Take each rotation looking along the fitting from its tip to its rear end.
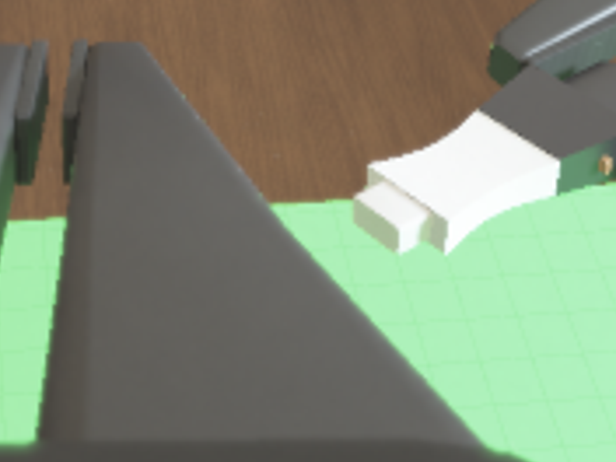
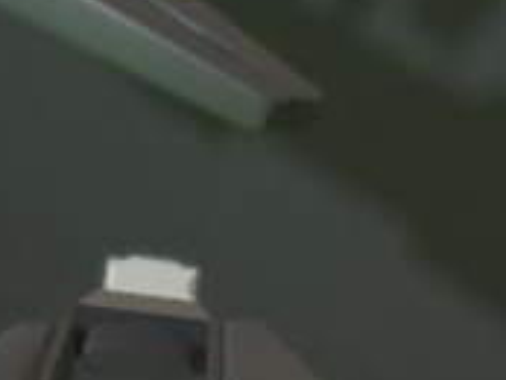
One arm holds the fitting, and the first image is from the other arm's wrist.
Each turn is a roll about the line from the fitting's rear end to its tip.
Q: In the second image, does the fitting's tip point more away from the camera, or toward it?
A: away

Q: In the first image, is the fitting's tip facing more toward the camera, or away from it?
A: toward

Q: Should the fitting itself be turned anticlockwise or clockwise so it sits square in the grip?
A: clockwise

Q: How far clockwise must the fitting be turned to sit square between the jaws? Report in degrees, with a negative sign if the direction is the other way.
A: 8
